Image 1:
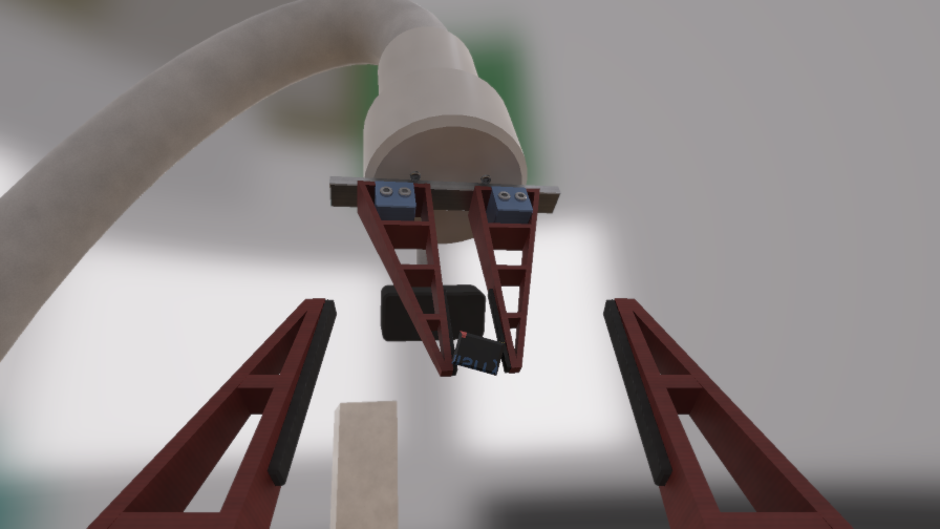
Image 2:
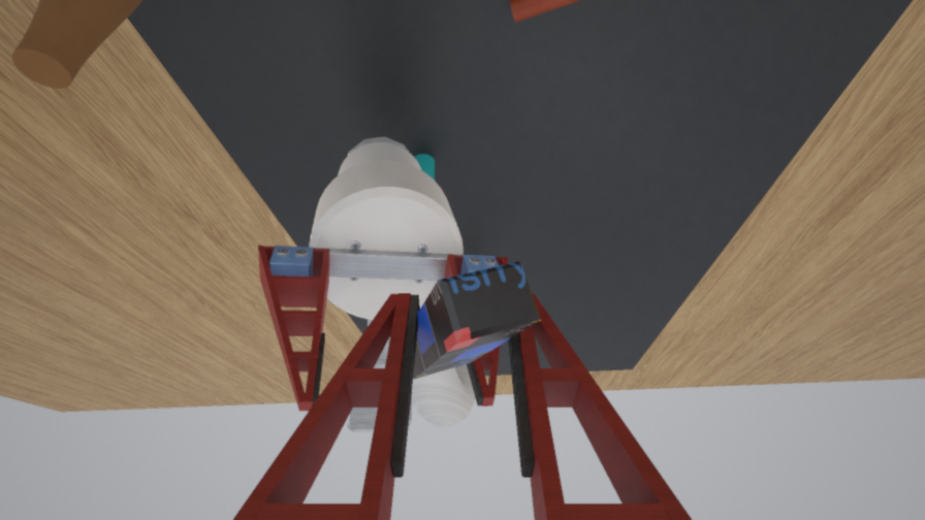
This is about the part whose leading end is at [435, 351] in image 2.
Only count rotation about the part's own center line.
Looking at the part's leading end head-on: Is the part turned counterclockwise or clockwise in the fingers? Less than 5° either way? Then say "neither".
Clockwise
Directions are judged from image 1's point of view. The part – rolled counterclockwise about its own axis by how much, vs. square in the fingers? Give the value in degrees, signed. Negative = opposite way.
-18
